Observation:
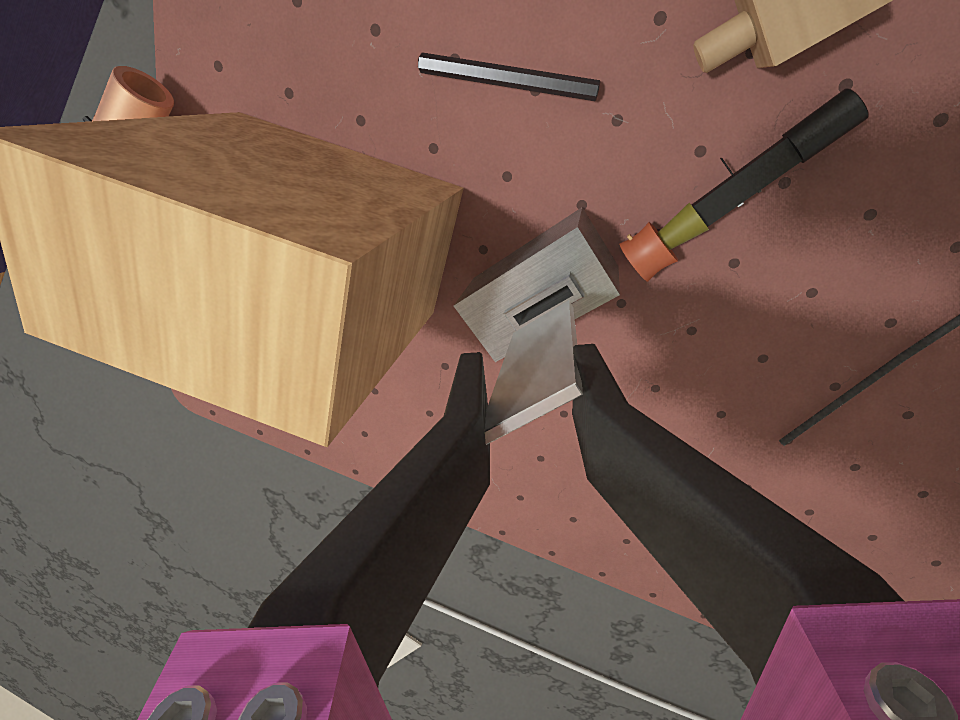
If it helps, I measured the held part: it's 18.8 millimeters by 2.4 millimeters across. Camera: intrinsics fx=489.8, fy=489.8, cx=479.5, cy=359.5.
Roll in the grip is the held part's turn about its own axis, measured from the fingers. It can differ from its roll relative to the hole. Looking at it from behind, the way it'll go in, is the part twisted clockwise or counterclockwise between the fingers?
counterclockwise
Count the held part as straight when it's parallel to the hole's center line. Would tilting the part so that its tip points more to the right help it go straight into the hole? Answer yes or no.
yes
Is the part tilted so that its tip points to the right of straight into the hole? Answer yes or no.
no
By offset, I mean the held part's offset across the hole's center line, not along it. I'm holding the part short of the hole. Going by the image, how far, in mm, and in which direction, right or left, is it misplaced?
1.3 mm, right
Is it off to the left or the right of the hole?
right
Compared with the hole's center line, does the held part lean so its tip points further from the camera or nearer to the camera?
further
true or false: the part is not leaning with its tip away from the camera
false
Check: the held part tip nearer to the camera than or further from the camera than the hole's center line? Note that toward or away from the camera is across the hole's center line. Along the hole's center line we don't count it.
nearer
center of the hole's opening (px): (542, 306)
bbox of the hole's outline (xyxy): [512, 285, 573, 325]
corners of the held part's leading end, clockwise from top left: (513, 332), (568, 299), (573, 306), (517, 339)
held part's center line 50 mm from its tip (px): (533, 379)
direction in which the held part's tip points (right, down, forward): [0.15, -0.31, 0.94]
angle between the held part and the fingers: 17°
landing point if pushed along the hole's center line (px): (547, 303)
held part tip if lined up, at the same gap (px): (537, 322)
